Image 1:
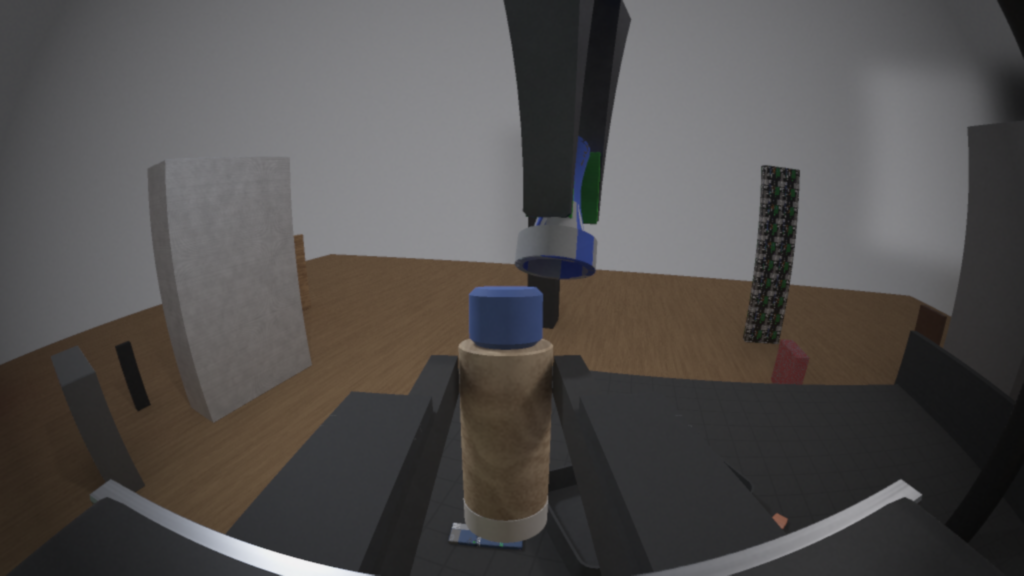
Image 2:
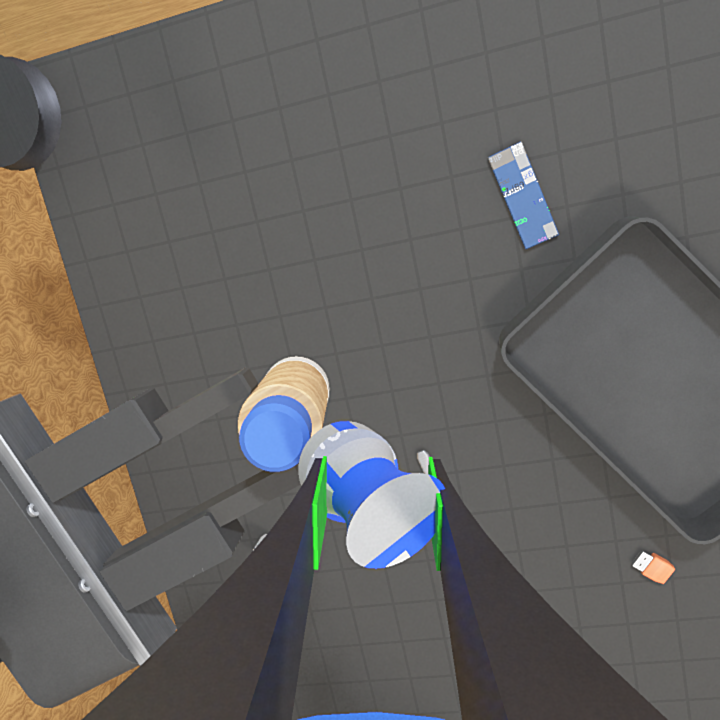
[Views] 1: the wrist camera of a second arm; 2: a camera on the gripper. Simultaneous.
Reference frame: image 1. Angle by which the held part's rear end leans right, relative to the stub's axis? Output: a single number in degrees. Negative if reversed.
6.0

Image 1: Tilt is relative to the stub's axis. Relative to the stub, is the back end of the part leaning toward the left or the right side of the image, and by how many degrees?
Toward the right side, 6.0 degrees

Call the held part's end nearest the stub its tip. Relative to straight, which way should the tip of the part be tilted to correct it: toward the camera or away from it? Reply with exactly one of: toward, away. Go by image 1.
away

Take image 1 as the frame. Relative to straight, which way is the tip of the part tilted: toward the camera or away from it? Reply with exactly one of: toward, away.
toward

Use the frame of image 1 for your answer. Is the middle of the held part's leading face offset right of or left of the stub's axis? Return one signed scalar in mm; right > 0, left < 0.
16

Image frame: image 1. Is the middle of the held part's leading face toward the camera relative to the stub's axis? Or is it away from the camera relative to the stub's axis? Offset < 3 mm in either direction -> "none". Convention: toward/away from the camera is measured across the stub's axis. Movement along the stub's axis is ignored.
away

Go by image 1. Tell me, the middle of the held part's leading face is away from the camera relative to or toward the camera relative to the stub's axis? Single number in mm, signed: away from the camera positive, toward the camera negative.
17
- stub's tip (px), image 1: (505, 287)
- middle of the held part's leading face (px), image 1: (554, 269)
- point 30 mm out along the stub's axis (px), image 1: (505, 191)
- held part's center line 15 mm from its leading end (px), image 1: (558, 229)
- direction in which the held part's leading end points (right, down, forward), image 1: [-0.12, 0.97, -0.23]
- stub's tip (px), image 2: (273, 439)
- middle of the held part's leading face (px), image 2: (343, 465)
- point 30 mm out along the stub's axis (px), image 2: (260, 469)
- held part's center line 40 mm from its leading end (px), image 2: (386, 509)
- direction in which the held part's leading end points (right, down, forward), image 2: [-0.31, -0.10, 0.95]
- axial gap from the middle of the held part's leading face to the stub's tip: 6 mm
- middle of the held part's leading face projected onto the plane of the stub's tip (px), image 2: (343, 460)
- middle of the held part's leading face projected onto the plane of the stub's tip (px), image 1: (554, 285)

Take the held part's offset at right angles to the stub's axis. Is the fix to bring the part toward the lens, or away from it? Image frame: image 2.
Toward the lens, 2 mm.

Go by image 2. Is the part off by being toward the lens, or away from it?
Away from the lens, 2 mm.
